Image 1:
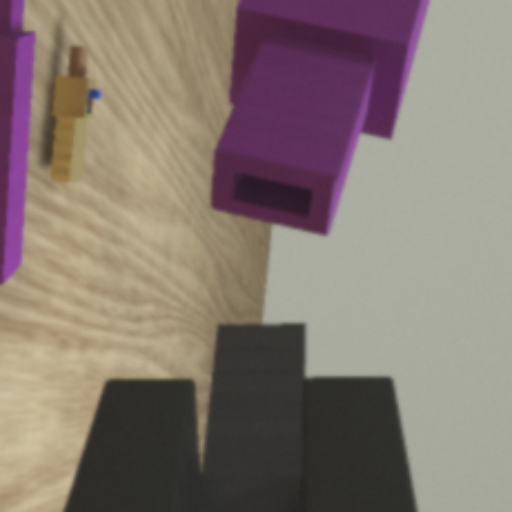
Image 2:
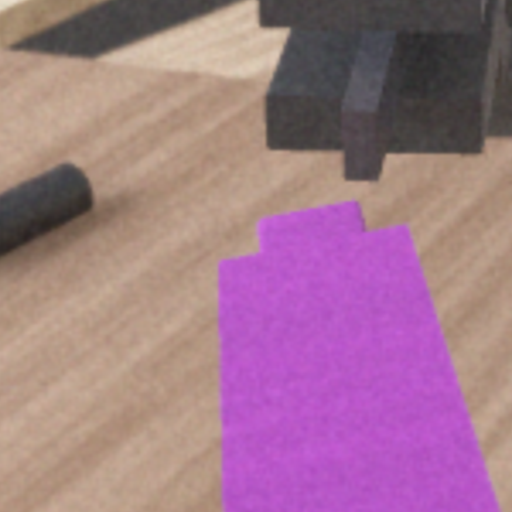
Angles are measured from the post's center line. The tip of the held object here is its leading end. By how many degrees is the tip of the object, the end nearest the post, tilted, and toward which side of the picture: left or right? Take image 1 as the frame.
12° to the left
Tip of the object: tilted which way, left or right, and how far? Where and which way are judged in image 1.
12° to the left
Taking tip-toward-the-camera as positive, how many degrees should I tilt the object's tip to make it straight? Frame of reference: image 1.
13 degrees
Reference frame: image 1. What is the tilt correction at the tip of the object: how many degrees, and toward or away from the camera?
13° toward the camera
